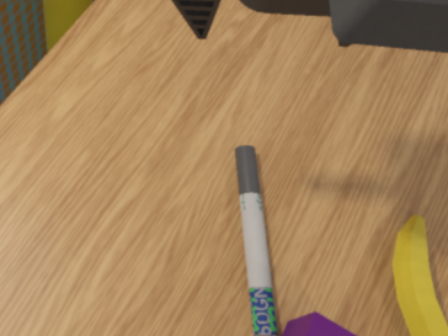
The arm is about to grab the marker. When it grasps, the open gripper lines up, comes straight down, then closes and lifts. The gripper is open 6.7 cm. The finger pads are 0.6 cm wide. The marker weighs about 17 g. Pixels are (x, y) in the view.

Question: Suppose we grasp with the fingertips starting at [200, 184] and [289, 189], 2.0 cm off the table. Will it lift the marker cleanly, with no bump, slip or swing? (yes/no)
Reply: no
